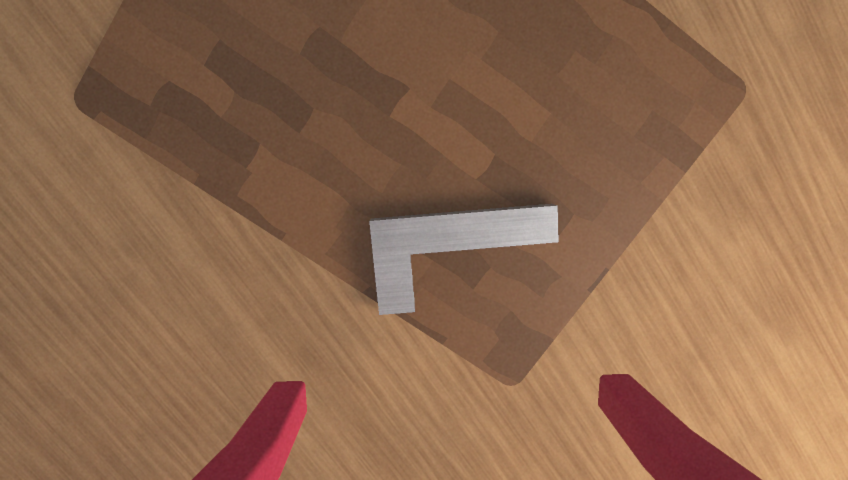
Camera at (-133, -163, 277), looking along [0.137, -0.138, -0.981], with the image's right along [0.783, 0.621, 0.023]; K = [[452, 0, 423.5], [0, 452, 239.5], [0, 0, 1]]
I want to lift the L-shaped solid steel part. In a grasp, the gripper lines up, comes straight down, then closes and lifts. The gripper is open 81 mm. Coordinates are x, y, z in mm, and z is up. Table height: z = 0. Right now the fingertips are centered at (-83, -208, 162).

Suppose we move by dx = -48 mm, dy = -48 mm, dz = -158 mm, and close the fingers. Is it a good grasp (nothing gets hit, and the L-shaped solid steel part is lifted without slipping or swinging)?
No.

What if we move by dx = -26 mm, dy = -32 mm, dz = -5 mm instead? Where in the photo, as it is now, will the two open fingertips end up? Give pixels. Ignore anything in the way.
(171, 417) and (452, 410)

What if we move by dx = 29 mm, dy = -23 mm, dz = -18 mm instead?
(349, 467) and (593, 460)

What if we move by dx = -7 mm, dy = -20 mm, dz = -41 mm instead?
(285, 367) and (504, 363)

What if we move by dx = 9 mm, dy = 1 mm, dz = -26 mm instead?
(347, 369) and (587, 364)
